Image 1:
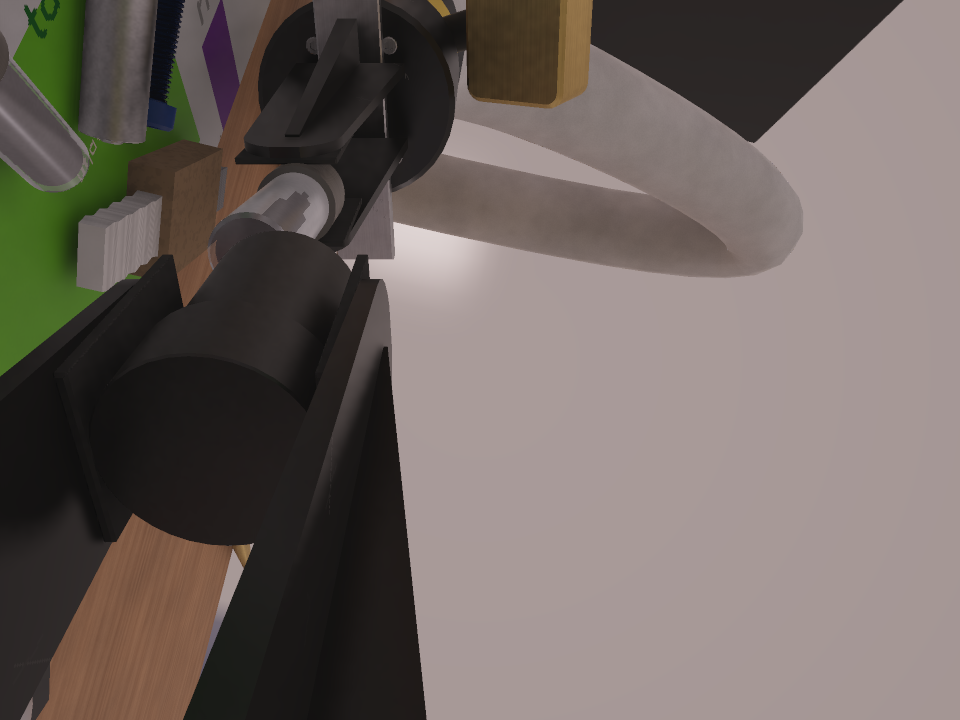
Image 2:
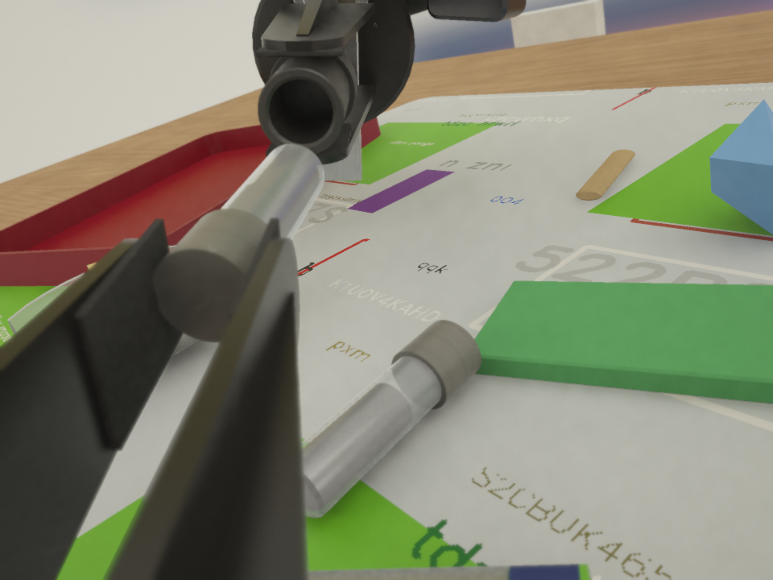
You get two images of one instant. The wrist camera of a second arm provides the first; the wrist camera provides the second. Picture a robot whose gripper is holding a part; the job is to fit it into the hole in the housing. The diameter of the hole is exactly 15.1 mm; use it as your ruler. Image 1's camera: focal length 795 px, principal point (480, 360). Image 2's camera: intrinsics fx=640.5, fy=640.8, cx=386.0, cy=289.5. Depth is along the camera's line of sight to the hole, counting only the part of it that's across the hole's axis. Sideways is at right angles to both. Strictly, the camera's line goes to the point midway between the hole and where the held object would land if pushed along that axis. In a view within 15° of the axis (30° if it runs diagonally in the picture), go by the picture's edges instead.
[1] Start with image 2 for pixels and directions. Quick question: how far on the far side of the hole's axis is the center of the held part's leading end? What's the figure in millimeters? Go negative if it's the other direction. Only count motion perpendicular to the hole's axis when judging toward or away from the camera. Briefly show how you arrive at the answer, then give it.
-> Image 2: tip at (295, 172), hole at (300, 113)
Image 1: tip at (249, 256), hole at (287, 299)
Let g be the gap along the axis, d the offset away from image 2's camera, and s the offset to the right in image 2
s ≈ 4.4 mm
In image 2 it looks 11.6 mm out along the axis: 0.26 g + 0.96 d - 0.05 s = 11.6
In image 1 it looks 3.4 mm out along the axis: 0.47 g - 0.74 d + 0.48 s = 3.4
Solving: g = 15.5 mm, d = 8.1 mm
Answer: 8.1
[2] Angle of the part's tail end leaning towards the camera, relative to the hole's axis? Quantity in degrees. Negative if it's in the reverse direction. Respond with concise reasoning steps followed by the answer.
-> Tip at (295, 172)
50 mm back along its center line: (213, 284)
If it were straight, that would be at (253, 276)
The difference has a component of 24.9 px farther from the camera
At about 5.71 px/mm, that's 24.9 / 5.71 = 4.4 mm
Its tail end leans asin(4.4 / 50) = 5° that way, so its tip points closer to the camera
Answer: -5
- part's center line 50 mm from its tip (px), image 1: (304, 196)
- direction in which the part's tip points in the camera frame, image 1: [0.03, 0.38, -0.93]
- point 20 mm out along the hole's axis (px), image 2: (289, 135)
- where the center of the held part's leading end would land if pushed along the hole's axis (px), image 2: (303, 152)
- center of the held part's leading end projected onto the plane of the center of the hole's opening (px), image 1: (221, 298)
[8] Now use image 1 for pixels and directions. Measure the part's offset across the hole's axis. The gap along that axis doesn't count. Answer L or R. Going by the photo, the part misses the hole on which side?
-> L
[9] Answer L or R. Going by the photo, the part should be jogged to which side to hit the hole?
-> R
